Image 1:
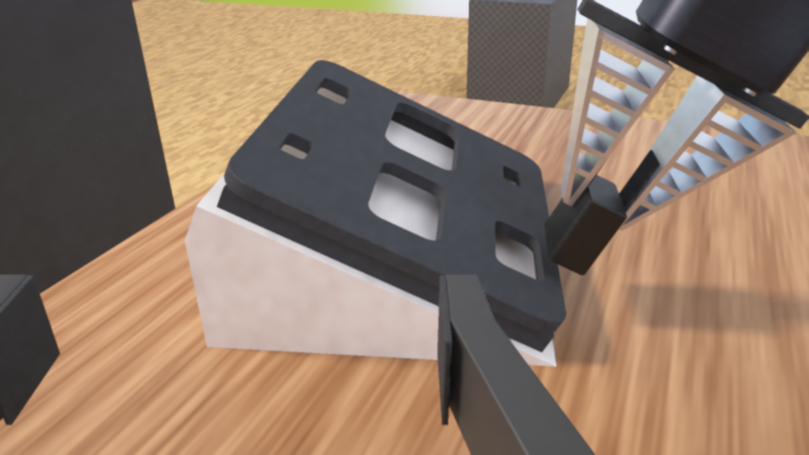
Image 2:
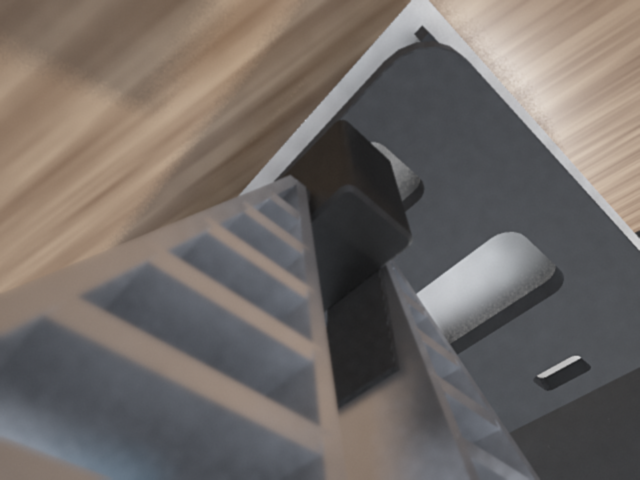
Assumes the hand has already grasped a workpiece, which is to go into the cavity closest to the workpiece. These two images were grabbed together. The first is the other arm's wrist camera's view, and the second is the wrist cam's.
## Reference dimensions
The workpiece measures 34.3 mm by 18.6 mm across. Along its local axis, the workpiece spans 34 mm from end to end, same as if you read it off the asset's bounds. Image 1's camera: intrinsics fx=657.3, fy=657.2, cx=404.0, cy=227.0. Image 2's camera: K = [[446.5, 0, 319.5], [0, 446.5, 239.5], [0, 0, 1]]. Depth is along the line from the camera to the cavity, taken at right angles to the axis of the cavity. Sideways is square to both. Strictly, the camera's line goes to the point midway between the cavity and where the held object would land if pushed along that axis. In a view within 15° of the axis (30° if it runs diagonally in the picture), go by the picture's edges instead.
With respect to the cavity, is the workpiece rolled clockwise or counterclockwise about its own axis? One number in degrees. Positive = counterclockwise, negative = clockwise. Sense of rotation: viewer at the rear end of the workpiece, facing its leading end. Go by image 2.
-1
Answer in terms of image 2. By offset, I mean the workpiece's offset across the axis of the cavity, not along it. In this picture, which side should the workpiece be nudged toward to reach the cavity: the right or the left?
It should be nudged toward the right.
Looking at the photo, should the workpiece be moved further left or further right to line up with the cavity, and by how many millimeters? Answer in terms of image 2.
Further right, 8.3 mm
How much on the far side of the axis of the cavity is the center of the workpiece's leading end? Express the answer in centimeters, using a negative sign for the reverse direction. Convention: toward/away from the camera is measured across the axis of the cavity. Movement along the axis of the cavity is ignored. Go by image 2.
-1.48
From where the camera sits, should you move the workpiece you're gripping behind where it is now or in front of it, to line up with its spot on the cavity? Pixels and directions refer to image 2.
Behind
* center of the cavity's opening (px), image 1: (518, 249)
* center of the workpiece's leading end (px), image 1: (562, 249)
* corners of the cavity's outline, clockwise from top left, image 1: (494, 218), (539, 238), (545, 283), (495, 260)
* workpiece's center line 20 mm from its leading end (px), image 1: (586, 215)
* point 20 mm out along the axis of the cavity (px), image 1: (540, 216)
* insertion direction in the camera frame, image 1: [-0.42, 0.77, 0.48]
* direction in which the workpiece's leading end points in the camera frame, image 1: [-0.42, 0.77, 0.48]
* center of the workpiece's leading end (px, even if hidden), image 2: (321, 185)
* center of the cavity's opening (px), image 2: (352, 209)
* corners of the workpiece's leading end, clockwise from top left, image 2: (341, 119), (390, 163), (304, 241), (256, 206)
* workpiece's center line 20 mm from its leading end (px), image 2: (321, 228)
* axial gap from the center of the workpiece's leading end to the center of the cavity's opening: 1.16 cm
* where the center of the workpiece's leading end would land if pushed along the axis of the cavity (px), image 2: (321, 166)
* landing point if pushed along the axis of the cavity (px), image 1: (549, 268)
